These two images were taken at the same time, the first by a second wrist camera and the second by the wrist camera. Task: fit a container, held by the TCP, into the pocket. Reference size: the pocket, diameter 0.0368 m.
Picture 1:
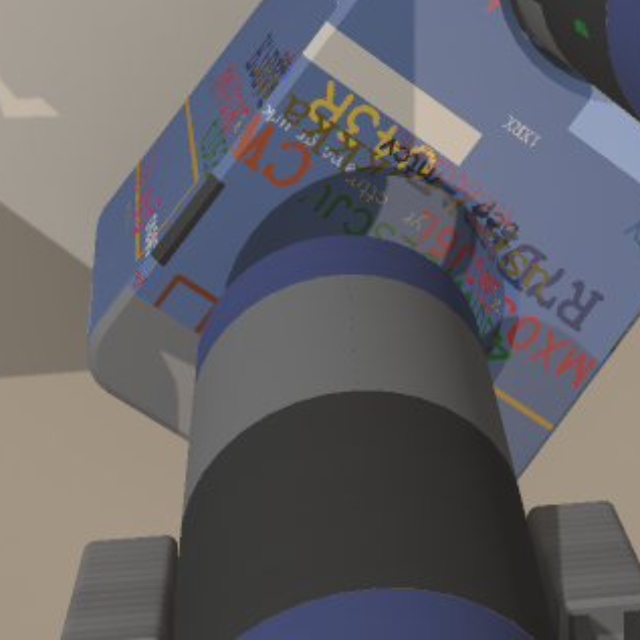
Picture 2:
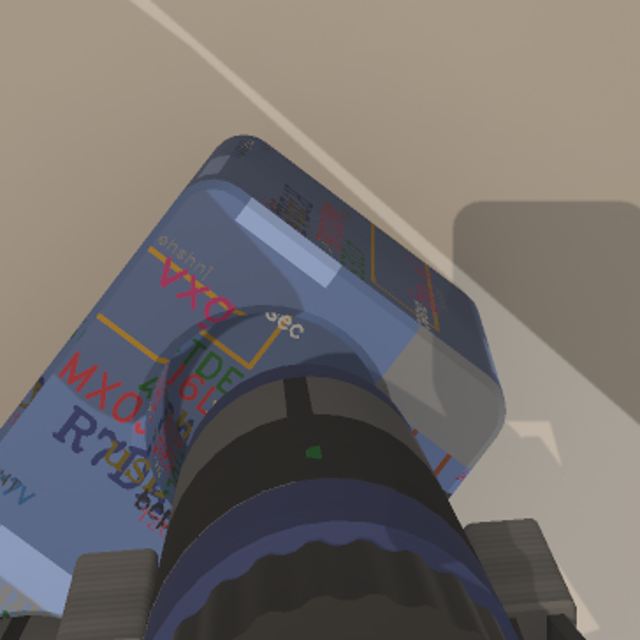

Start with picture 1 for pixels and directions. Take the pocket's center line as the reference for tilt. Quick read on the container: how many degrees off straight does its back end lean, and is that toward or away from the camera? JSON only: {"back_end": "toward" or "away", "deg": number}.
{"back_end": "away", "deg": 6}
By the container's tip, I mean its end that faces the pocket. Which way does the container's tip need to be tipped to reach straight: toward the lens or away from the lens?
Away from the lens, by 6°.
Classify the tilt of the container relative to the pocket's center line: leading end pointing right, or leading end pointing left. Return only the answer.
Right
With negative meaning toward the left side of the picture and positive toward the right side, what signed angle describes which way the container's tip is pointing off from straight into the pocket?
+8°
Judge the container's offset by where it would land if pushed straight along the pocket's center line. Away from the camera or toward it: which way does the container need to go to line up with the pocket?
away
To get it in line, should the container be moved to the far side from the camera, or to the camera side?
To the far side from the camera, 3.5 mm.
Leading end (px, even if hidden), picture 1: (340, 353)
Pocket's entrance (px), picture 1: (373, 313)
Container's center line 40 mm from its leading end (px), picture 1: (358, 594)
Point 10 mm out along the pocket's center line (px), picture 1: (386, 345)
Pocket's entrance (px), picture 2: (264, 435)
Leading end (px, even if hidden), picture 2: (301, 485)
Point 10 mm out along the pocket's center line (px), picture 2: (258, 463)
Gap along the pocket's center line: 14.4 mm
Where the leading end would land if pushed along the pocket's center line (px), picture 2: (307, 444)
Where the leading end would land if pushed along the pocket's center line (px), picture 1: (324, 306)
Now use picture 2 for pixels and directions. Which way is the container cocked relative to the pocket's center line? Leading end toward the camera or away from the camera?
Away
